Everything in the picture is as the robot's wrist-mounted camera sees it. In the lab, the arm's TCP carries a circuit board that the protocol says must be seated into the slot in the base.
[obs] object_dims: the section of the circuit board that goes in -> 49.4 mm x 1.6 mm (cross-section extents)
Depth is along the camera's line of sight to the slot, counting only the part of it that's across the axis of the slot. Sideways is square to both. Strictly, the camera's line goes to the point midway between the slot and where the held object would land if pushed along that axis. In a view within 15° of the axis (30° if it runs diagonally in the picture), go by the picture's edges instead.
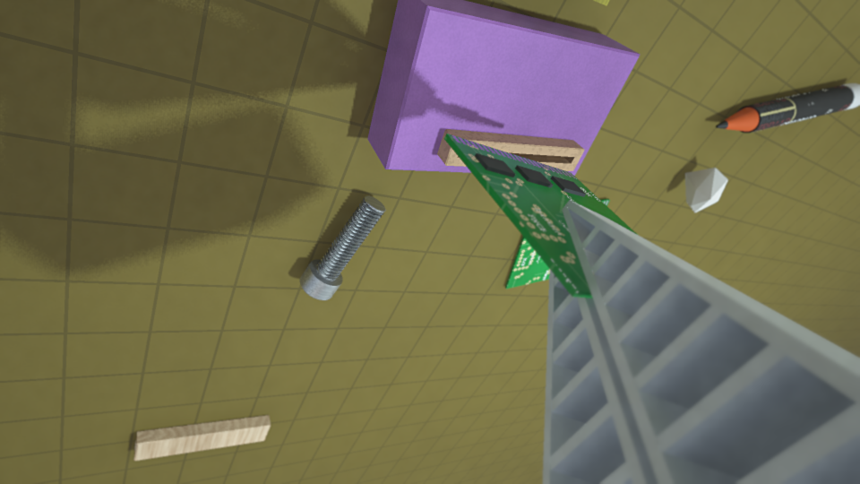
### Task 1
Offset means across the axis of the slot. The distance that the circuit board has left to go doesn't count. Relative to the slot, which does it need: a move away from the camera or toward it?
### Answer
away
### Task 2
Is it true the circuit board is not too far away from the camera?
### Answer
Yes
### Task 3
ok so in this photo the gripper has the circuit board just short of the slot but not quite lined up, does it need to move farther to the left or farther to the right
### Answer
farther to the right
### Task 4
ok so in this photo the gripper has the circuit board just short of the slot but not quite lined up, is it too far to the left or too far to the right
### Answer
too far to the left
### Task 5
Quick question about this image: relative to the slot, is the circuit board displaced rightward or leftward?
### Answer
It's displaced leftward.
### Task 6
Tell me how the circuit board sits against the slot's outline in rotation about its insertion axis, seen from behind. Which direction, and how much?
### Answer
Clockwise, 11 degrees
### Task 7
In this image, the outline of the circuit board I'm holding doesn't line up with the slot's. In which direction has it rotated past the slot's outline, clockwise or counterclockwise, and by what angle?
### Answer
Clockwise, 11°.
